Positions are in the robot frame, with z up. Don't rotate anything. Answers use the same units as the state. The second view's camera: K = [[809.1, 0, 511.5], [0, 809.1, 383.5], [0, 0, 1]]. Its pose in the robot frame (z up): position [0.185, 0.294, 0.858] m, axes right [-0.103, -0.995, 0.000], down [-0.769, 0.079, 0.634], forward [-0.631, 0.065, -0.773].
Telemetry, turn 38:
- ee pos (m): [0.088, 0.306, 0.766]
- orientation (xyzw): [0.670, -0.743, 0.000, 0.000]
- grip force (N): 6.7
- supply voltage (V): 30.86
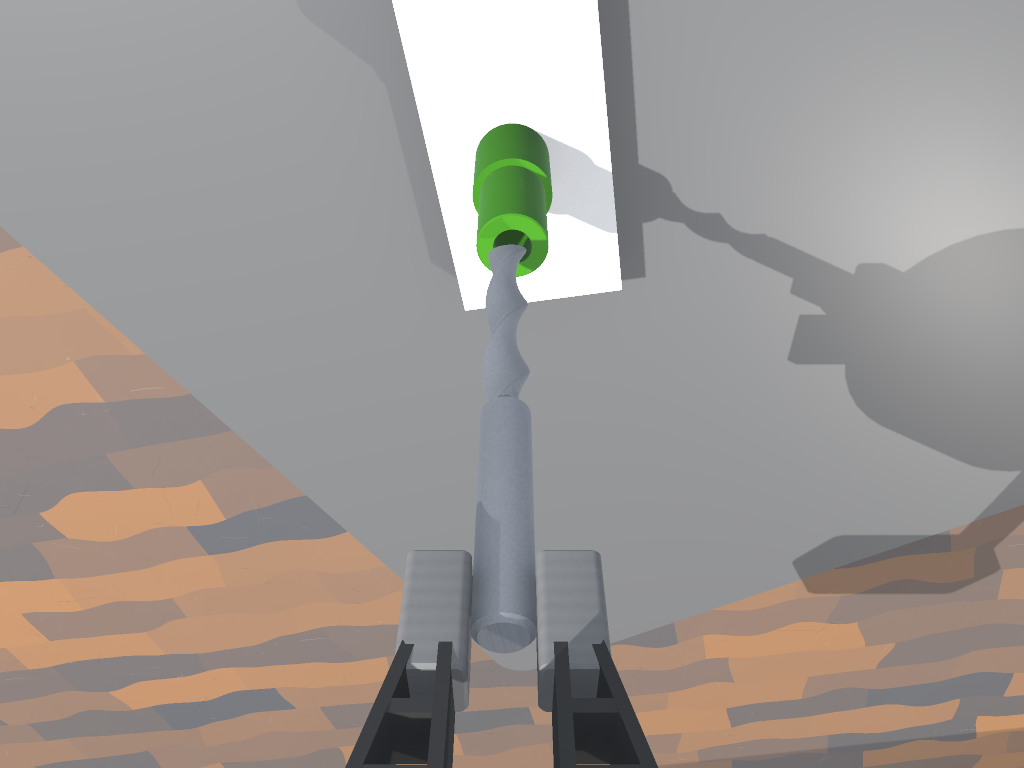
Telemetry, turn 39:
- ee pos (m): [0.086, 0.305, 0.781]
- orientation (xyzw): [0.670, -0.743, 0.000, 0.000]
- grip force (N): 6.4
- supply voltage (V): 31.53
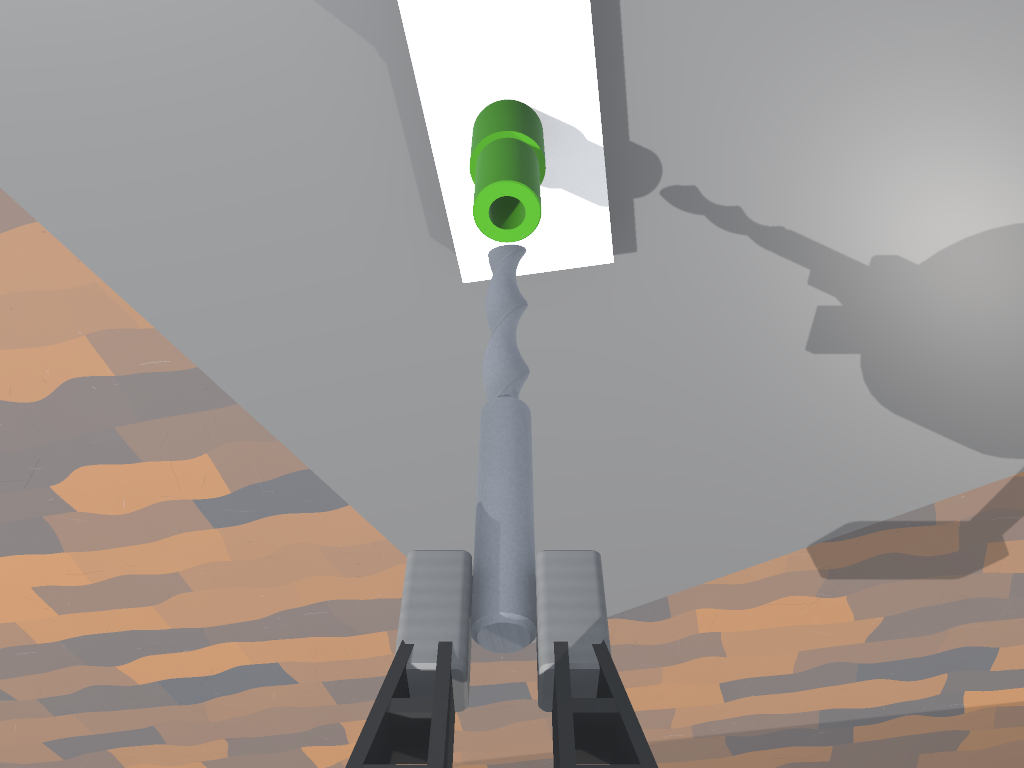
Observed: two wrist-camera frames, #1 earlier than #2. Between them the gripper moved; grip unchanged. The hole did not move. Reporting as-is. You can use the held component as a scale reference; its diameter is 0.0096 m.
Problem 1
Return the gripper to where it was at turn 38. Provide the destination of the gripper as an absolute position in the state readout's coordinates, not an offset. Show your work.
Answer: Now at [0.086, 0.305, 0.781]
Move by [0.002, 0.001, -0.015]
x: 0.086 + 0.002 = 0.088
y: 0.305 + 0.001 = 0.306
z: 0.781 - 0.015 = 0.766
=> [0.088, 0.306, 0.766]
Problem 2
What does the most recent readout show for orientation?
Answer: [0.670, -0.743, 0.000, 0.000]
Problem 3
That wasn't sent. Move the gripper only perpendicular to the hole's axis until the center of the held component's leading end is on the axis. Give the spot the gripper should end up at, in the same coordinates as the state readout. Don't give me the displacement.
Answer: [0.086, 0.305, 0.781]
